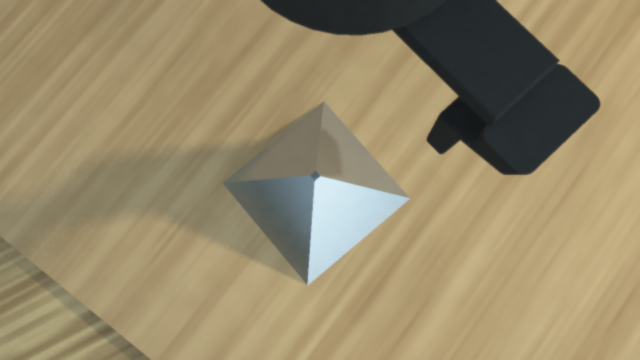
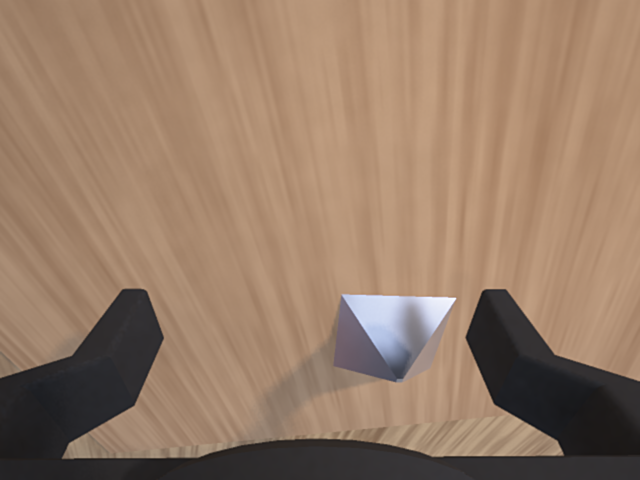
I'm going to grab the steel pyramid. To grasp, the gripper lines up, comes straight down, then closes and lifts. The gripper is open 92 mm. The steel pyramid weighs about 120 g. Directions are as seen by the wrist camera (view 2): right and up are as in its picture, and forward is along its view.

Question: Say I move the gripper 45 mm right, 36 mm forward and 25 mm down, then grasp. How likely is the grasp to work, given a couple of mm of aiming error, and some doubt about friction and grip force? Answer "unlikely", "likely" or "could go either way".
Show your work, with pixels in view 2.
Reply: Open fingertips: [312, 360] and [548, 359]
Their height above the table: 13 mm
Way in: clear.
The fingers overlap it by 9 mm from their tips.
They meet a corner or a slope.
That's too steep for friction to hold.
Answer: unlikely
